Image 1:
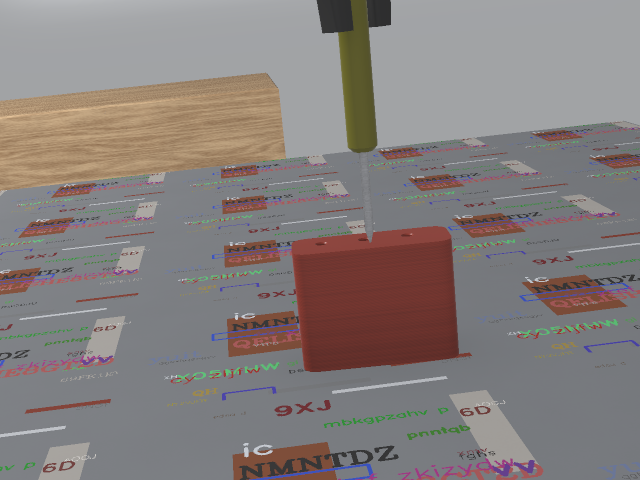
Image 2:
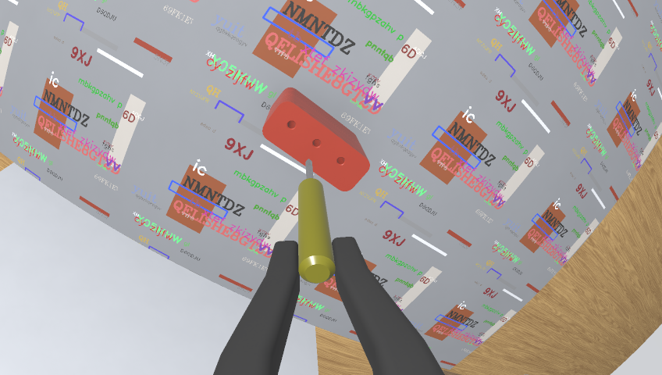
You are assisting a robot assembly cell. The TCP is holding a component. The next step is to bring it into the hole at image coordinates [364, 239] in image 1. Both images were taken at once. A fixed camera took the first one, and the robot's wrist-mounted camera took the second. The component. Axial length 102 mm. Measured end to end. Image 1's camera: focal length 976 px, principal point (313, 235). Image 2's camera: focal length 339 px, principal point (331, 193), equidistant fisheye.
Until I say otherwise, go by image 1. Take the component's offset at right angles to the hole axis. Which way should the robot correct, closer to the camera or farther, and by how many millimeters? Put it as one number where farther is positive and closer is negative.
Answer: +10.2 mm
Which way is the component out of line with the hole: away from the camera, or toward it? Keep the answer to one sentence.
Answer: It is out of line toward the camera.
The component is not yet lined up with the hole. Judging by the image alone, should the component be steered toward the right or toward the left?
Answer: Toward the left
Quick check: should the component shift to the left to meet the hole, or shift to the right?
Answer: It should shift to the left.
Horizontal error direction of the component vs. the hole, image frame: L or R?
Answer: R
